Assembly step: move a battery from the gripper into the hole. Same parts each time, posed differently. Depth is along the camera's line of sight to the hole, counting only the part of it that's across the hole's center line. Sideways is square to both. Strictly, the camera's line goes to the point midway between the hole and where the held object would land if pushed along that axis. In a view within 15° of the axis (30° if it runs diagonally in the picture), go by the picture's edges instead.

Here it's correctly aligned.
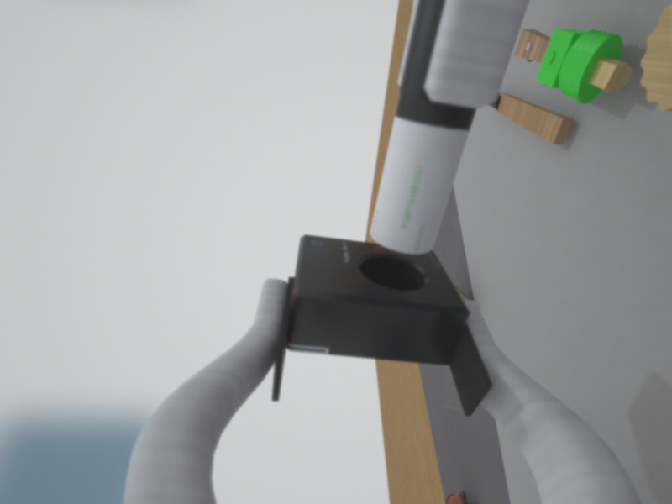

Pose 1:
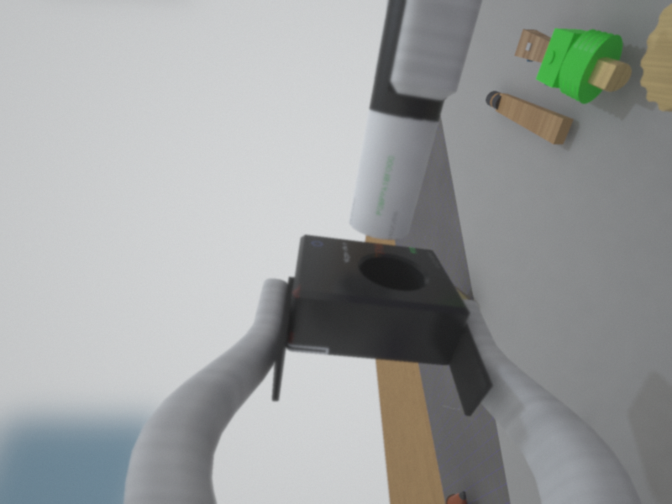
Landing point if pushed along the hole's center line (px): (371, 257)
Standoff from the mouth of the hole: 11 mm

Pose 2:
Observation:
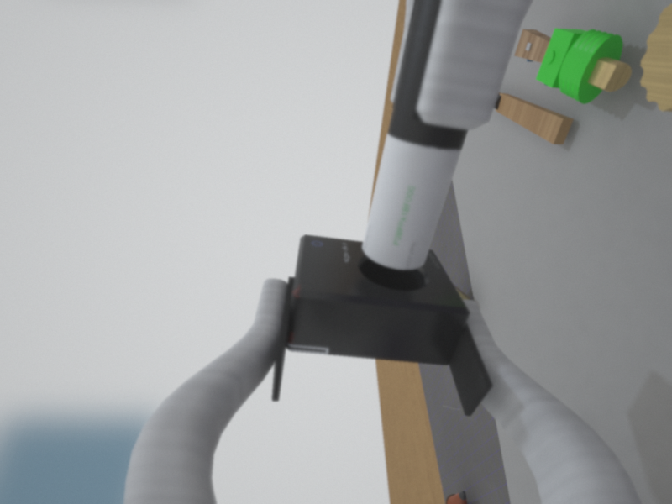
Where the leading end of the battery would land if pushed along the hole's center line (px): (388, 272)
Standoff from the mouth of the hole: 6 mm

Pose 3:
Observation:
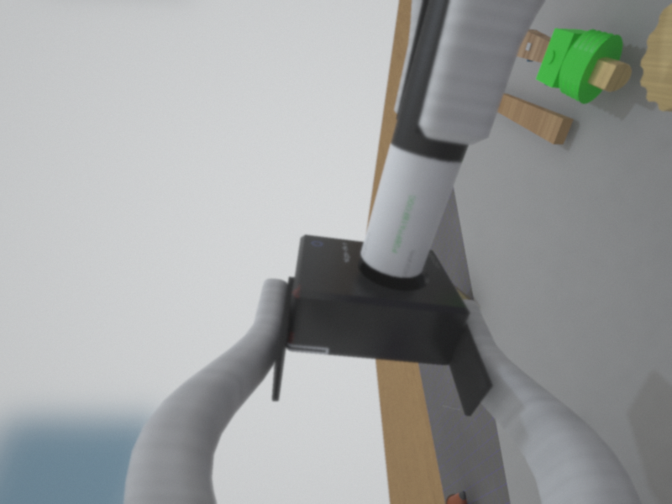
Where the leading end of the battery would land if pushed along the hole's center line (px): (388, 271)
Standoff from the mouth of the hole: 4 mm

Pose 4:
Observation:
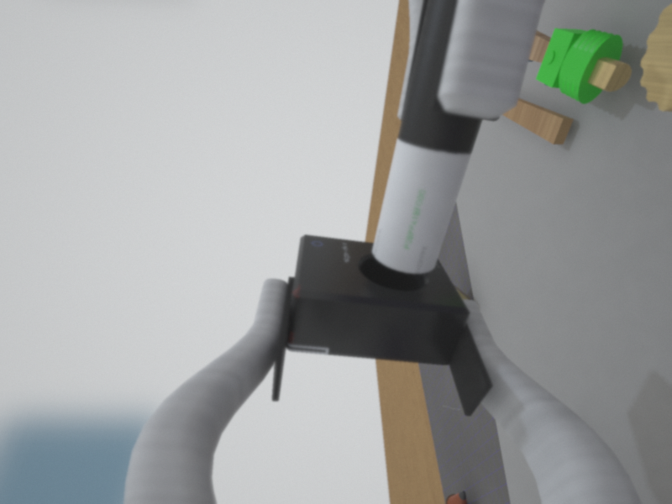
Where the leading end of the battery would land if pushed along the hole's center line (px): (398, 273)
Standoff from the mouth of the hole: 6 mm

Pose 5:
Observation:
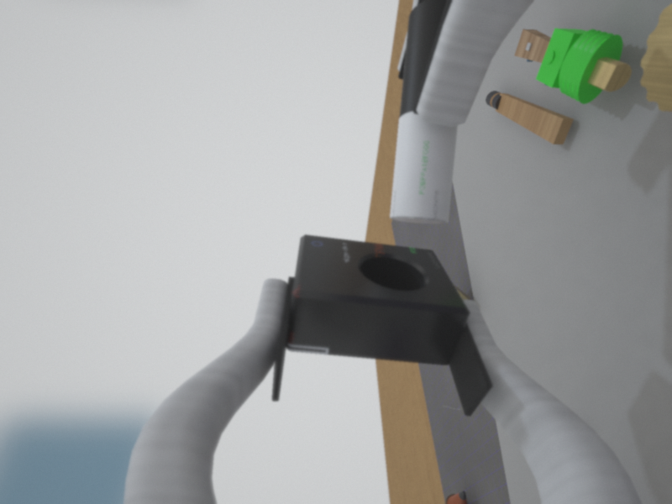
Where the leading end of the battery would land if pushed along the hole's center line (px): (409, 253)
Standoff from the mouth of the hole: 12 mm

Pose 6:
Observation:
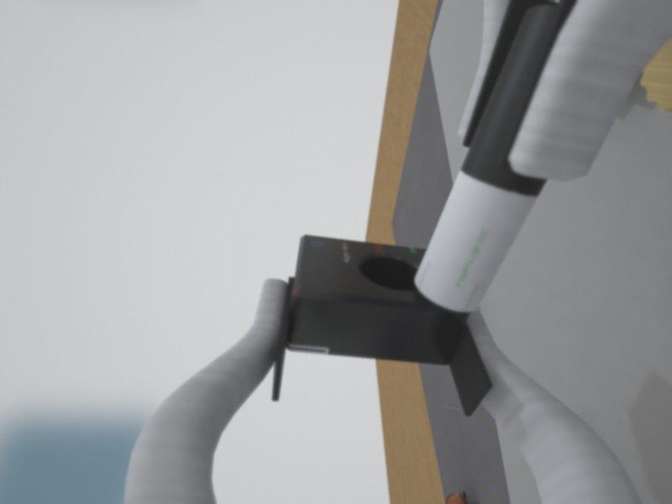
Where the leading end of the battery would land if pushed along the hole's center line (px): (445, 294)
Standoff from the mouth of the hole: 1 mm

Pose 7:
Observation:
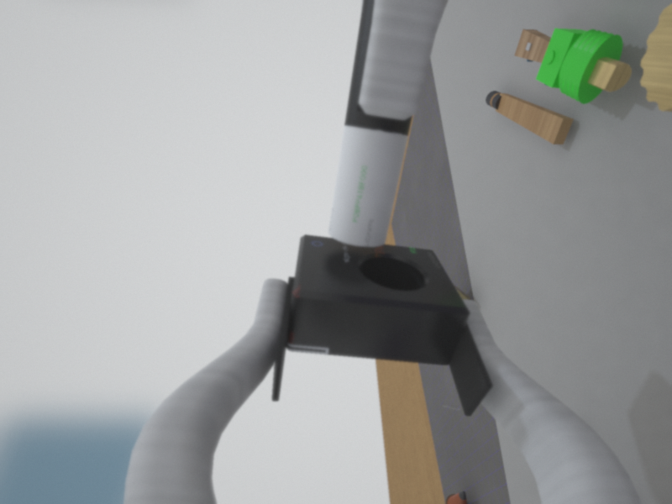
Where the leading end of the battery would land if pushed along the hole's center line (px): (353, 251)
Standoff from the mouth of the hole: 5 mm
